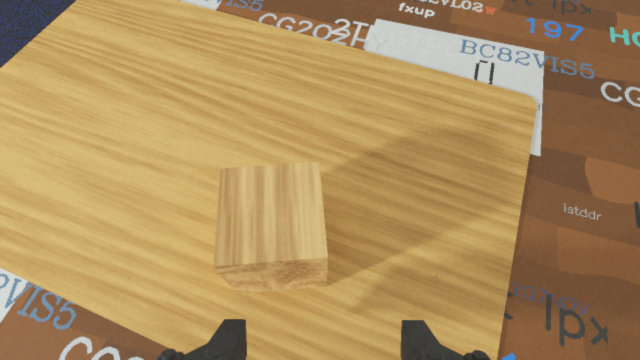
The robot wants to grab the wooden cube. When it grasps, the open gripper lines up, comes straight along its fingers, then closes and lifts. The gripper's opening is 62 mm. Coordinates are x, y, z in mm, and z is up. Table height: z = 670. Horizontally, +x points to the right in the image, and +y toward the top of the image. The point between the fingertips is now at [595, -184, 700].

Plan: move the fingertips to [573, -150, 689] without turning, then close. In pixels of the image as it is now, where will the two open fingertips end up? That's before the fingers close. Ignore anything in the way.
[209, 263] and [340, 264]

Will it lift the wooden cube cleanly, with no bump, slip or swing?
Yes
